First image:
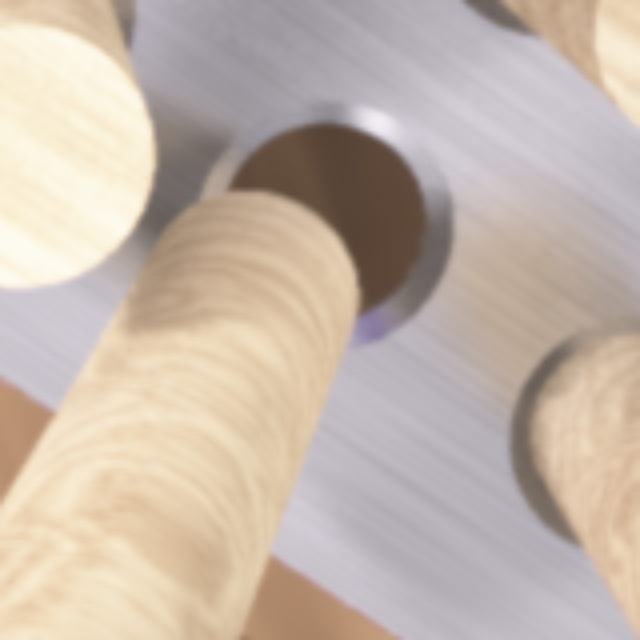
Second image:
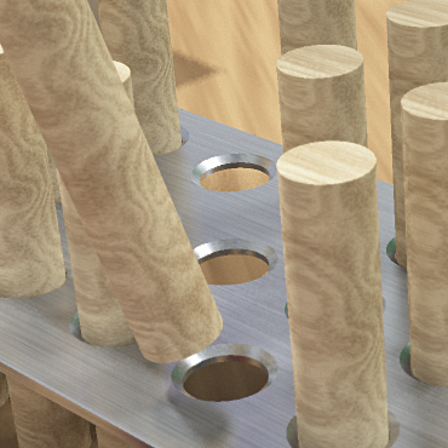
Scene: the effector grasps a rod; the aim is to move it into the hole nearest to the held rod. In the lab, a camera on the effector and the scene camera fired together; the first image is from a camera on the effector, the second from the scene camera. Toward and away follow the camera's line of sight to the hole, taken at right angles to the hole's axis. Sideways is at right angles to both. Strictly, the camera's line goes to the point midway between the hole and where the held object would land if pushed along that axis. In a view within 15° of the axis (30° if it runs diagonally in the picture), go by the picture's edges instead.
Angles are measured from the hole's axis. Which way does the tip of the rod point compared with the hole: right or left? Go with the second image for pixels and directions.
Right

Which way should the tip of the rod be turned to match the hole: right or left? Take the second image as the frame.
Left

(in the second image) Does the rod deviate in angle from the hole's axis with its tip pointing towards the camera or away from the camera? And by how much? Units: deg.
0°
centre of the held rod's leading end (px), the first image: (251, 293)
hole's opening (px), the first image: (325, 228)
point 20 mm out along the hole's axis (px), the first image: (357, 290)
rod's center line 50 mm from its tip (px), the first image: (133, 541)
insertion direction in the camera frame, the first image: [0.00, -0.23, 0.97]
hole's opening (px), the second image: (224, 371)
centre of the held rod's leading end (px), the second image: (182, 336)
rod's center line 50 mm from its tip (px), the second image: (84, 115)
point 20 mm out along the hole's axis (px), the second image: (215, 284)
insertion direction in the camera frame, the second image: [0.06, 0.87, 0.50]
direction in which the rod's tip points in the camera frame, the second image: [0.31, 0.81, 0.50]
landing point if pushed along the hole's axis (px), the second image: (187, 378)
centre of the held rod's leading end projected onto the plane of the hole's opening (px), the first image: (239, 262)

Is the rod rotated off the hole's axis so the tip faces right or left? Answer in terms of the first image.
right

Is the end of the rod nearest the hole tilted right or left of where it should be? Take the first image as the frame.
right

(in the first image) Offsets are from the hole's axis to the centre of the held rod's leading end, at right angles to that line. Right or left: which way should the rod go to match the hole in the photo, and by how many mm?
Right, 7.6 mm

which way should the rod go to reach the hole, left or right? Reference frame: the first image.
right
